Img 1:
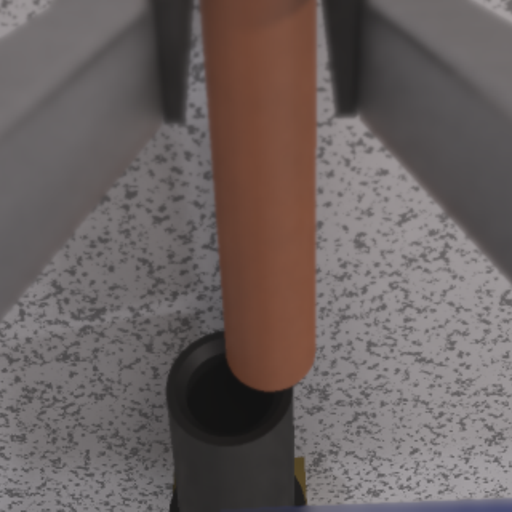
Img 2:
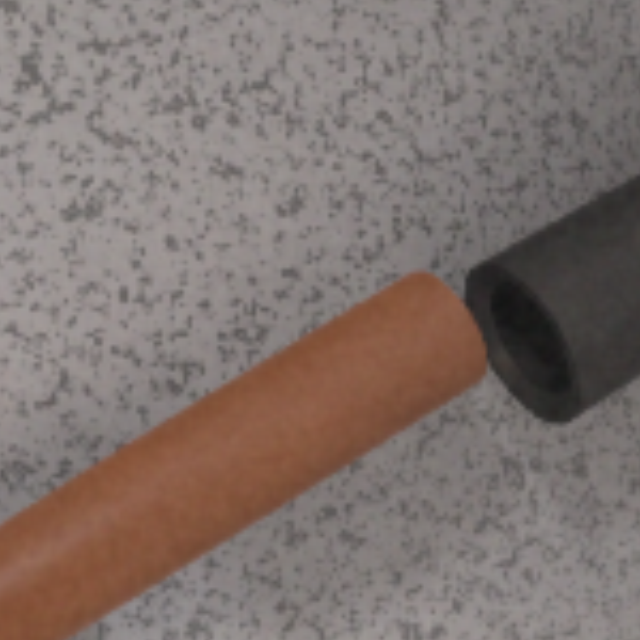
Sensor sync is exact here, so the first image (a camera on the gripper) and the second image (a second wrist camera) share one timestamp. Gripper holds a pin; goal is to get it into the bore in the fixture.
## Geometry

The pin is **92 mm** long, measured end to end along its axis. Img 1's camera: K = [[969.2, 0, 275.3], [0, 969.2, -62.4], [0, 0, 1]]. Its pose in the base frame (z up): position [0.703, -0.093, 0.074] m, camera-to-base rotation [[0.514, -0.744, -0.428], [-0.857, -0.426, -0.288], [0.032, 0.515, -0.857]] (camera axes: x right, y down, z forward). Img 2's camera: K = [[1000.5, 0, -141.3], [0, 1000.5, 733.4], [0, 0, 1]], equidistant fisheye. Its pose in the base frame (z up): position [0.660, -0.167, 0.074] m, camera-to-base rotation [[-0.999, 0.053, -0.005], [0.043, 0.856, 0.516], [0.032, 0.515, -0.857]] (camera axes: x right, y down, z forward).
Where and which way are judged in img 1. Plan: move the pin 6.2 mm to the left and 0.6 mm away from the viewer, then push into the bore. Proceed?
Yes. It's already straight, so go ahead.
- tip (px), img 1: (270, 349)
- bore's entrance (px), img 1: (229, 384)
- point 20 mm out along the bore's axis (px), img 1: (224, 294)
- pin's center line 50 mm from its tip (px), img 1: (261, 81)
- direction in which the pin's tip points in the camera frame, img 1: [0.02, 0.84, 0.53]
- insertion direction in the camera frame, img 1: [0.01, 0.86, 0.52]
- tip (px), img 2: (445, 327)
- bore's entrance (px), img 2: (520, 344)
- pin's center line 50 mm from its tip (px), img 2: (34, 581)
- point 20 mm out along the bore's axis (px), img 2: (377, 430)
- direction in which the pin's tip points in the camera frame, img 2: [0.82, -0.51, -0.25]
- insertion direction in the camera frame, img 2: [0.83, -0.49, -0.27]
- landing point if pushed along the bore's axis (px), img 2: (504, 292)
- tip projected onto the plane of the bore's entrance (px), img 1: (271, 386)
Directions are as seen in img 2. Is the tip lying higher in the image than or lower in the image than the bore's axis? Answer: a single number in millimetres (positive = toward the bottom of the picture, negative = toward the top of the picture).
-5.4
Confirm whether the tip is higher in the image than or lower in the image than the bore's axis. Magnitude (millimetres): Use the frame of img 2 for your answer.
higher, 5.4 mm
